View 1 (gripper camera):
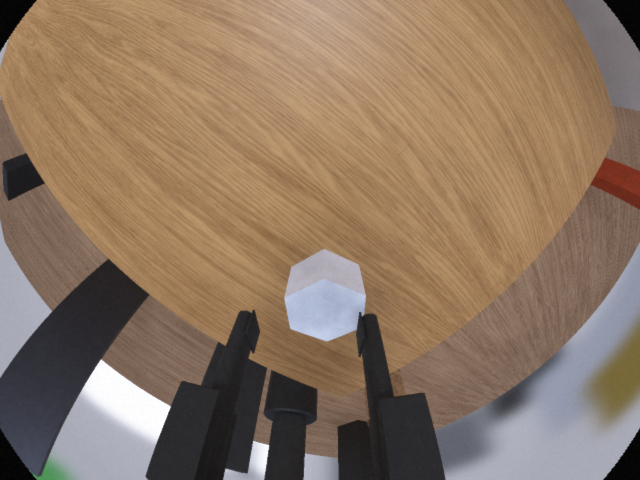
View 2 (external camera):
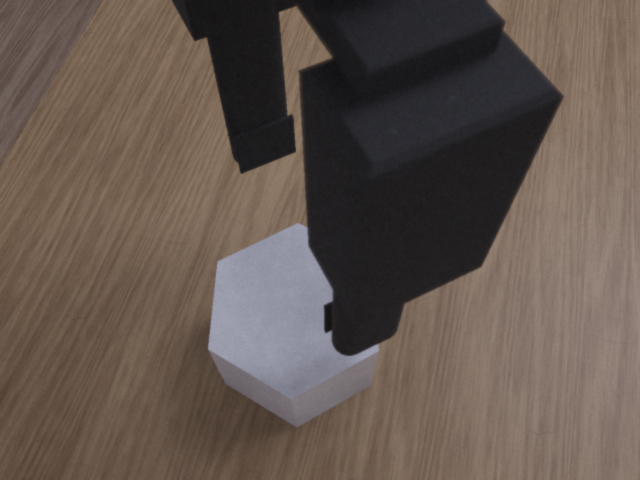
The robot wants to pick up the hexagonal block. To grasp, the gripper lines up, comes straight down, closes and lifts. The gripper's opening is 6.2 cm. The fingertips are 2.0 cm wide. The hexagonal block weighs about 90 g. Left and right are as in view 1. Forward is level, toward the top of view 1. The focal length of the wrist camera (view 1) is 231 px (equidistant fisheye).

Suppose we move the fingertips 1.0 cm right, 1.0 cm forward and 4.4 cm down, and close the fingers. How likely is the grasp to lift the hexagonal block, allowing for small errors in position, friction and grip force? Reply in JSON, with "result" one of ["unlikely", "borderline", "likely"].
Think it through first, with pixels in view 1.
Open fingertips: (282, 269) and (365, 270)
Their height above the table: 1.4 cm
Way in: clear.
The fingers overlap it by 2.4 cm from their tips.
Width at the pads: 5.4 cm
Once gripped, the pads press on it head-on.
Weight: about 90 g
Center of mass: (325, 296), 2.1 cm horizontally from the middle of where it's gripped
The pads can hold that.
Answer: {"result": "likely"}

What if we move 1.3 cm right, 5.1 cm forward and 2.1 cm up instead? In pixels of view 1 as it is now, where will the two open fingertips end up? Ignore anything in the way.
(255, 275) and (403, 275)

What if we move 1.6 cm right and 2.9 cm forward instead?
(277, 286) and (391, 286)

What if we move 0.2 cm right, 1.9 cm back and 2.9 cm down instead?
(272, 310) and (353, 312)

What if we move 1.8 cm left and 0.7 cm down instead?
(234, 310) and (328, 315)

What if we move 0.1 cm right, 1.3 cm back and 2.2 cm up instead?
(256, 359) and (361, 363)

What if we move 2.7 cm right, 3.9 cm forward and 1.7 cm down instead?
(299, 255) and (404, 255)

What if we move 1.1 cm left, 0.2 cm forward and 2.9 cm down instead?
(251, 288) and (337, 291)

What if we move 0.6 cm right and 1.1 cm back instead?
(269, 333) and (365, 334)
